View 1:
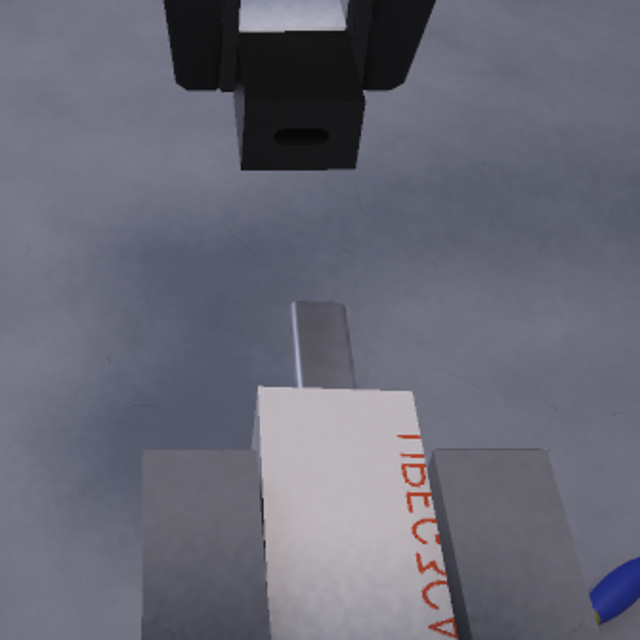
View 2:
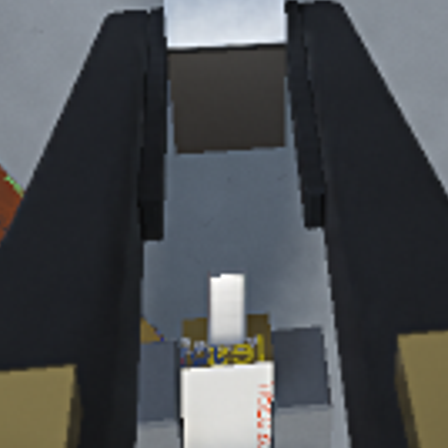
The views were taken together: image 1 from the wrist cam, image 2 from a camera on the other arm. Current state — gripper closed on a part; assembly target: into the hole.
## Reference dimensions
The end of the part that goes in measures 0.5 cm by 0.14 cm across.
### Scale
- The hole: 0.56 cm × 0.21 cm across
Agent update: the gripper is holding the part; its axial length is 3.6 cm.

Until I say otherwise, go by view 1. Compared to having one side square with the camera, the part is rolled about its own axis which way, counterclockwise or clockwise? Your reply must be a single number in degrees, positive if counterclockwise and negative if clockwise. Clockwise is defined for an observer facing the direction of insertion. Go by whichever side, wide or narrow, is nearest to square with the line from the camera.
-10
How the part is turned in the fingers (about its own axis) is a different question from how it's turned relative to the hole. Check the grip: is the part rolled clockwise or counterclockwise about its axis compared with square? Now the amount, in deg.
0°
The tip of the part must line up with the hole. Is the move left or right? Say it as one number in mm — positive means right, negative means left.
1.2
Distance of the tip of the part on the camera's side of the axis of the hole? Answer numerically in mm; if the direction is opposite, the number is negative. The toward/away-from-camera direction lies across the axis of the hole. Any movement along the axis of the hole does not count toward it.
-0.2
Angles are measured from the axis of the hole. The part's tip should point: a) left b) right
a
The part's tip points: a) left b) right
b
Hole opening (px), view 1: (301, 137)
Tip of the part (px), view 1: (316, 307)
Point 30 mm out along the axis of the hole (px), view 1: (338, 352)
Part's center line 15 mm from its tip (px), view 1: (331, 445)
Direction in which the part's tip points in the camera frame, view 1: [0.04, -0.67, 0.74]
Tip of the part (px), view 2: (227, 271)
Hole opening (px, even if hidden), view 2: (229, 125)
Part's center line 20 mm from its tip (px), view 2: (226, 377)
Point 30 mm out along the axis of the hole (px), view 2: (237, 305)
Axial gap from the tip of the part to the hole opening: 24.3 mm
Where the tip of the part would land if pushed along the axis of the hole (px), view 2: (220, 122)
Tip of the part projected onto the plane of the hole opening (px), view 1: (290, 140)
